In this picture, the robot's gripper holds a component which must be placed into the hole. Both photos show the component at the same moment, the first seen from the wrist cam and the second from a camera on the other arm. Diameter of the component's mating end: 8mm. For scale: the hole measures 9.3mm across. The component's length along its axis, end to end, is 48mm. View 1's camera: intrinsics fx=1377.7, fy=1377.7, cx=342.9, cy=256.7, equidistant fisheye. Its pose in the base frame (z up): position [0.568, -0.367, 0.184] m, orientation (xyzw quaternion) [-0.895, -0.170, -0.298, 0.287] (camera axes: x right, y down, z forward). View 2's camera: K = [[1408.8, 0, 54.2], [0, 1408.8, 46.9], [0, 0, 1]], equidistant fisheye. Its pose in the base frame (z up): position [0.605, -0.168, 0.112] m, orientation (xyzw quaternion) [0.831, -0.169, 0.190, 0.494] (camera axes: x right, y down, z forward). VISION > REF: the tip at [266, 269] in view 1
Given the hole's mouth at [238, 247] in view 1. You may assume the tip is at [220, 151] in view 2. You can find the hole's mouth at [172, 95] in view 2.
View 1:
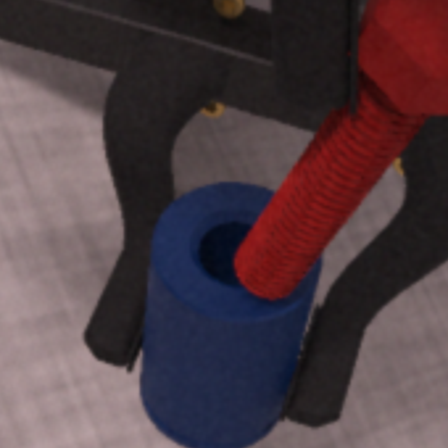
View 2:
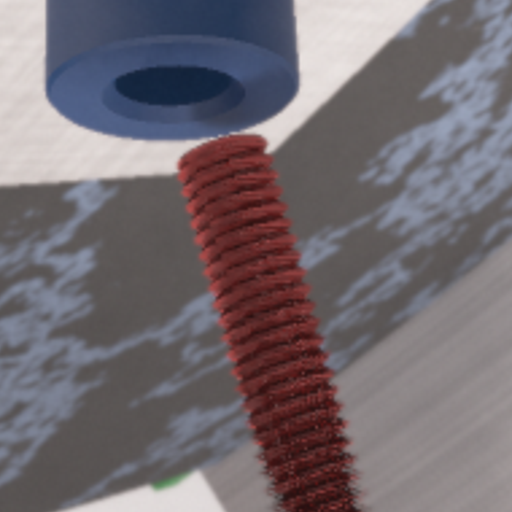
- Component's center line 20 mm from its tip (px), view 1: [331, 178]
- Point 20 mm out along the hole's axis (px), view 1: [258, 138]
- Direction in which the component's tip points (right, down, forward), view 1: [-0.38, 0.47, 0.80]
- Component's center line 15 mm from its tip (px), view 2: [270, 326]
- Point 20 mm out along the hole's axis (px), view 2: [179, 342]
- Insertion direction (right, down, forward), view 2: [0.01, -0.90, 0.43]
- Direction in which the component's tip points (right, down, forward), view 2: [-0.22, -0.89, 0.39]
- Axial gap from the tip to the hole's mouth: 0.0031 m
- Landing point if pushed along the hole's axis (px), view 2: [219, 115]
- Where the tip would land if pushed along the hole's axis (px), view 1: [262, 284]
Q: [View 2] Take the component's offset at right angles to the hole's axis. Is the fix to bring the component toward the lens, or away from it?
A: Toward the lens, 4.4 mm.
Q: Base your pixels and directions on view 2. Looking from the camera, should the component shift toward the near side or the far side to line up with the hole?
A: Near side
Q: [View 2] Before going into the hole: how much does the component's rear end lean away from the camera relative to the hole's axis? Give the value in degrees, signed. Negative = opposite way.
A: 3
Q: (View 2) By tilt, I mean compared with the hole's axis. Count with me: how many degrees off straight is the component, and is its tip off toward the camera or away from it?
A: 3 degrees, toward the camera.
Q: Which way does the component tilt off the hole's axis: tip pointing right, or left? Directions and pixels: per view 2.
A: Left
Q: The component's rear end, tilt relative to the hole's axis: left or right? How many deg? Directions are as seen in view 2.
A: 13 deg right
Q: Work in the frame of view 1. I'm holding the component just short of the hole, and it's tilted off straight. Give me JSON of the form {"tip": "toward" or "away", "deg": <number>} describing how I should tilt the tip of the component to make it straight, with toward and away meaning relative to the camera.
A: {"tip": "toward", "deg": 3}
